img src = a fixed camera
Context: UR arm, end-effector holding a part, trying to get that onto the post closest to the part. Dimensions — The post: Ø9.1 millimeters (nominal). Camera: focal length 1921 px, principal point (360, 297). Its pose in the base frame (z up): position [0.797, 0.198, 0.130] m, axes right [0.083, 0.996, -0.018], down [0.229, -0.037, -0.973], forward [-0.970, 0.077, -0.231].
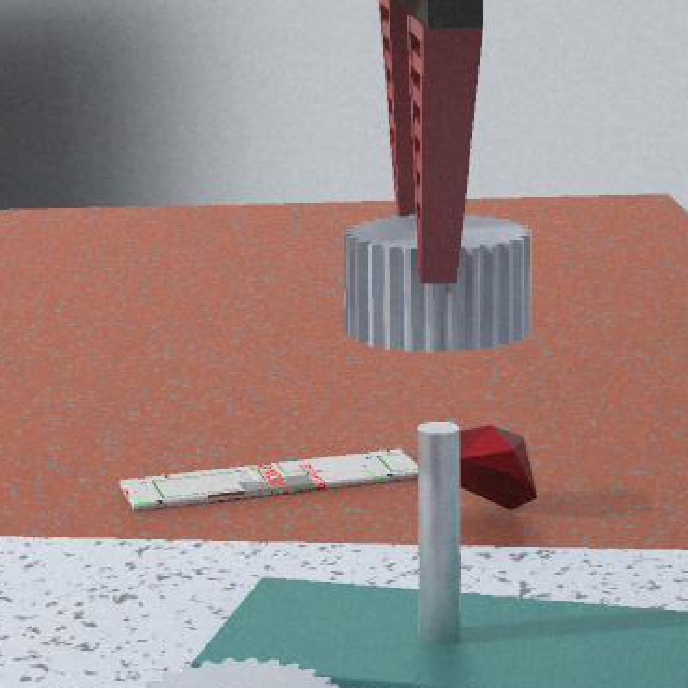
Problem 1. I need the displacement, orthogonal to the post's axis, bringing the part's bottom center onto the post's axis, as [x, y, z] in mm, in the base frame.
[0.0, 0.0, 0.0]
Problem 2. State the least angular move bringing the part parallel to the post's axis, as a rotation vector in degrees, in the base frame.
[0, 0, 0]
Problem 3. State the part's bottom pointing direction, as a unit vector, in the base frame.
[0.00, 0.00, -1.00]
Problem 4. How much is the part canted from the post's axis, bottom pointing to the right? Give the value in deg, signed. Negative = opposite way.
0
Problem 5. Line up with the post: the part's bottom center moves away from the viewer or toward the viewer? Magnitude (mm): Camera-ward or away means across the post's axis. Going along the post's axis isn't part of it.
0 mm
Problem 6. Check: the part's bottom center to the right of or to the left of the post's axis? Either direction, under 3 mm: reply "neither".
neither
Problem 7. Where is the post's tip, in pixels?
(438, 428)
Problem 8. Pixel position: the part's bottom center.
(437, 329)
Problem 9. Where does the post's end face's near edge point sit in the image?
(438, 434)
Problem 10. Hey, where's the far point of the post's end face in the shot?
(438, 421)
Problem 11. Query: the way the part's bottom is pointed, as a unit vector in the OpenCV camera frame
[0.01, 0.97, 0.23]
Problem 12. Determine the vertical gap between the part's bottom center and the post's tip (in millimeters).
22 mm
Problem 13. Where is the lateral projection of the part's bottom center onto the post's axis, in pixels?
(437, 329)
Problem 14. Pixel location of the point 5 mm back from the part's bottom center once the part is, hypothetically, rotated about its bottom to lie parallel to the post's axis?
(437, 306)
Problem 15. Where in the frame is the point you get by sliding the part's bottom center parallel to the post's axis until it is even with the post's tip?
(438, 428)
